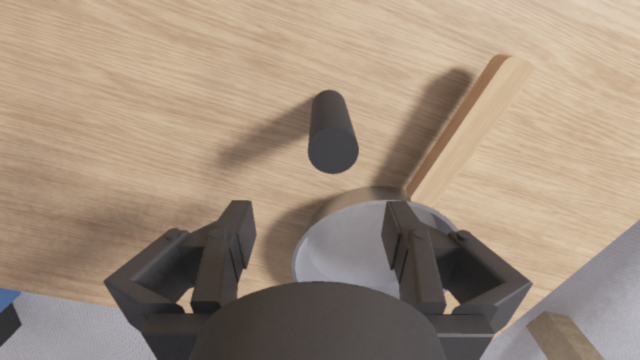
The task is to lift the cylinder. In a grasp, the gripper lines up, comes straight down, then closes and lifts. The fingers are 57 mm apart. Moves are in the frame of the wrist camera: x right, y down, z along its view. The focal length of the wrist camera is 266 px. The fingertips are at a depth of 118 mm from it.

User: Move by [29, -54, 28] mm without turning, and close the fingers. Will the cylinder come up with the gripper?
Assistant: No.

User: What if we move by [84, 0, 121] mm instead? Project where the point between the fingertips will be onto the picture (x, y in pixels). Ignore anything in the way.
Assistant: [413, 198]

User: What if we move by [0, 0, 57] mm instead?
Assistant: [319, 205]
